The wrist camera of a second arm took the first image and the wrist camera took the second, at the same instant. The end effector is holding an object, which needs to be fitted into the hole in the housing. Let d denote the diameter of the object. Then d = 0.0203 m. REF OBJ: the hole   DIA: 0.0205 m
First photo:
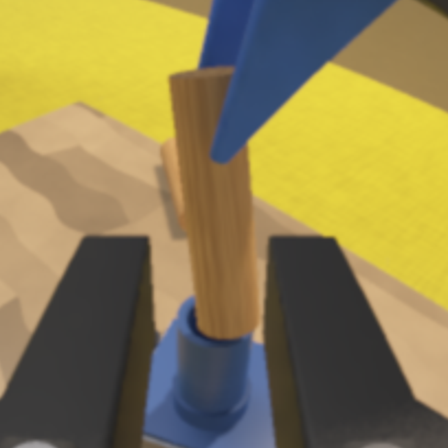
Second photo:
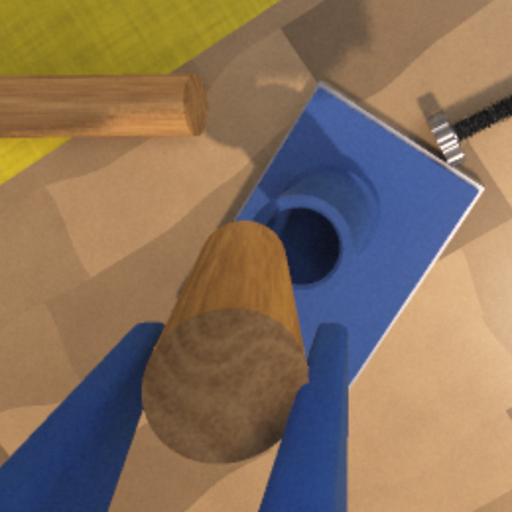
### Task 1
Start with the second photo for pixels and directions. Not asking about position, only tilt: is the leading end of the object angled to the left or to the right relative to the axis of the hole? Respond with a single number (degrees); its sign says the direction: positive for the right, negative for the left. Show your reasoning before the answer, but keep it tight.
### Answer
Leading end at (243, 262)
50 mm back along its center line: (235, 320)
If it were straight, that would be at (149, 344)
The difference has a component of 82.3 px to the right
At about 5.9 px/mm, that's 82.3 / 5.9 = 13.9 mm
Its back end leans asin(13.9 / 50) = 16° that way, so its leading end points to the left
So: -16

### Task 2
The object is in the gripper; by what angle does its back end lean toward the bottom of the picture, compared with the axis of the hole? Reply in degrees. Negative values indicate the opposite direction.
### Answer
-4
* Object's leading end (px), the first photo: (229, 321)
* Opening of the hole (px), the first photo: (216, 317)
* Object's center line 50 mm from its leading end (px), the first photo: (215, 173)
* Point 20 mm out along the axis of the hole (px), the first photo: (218, 275)
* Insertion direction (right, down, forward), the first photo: [-0.03, 0.73, 0.68]
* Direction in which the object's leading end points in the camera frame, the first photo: [0.10, 0.88, 0.46]
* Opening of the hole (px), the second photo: (299, 247)
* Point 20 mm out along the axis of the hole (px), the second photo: (279, 269)
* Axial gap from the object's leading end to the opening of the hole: 10.0 mm
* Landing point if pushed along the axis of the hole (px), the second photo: (255, 251)
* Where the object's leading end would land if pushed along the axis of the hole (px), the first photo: (227, 341)

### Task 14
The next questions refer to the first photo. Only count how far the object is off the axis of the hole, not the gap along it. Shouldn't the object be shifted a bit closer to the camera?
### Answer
No

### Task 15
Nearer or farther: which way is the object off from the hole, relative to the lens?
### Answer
Nearer
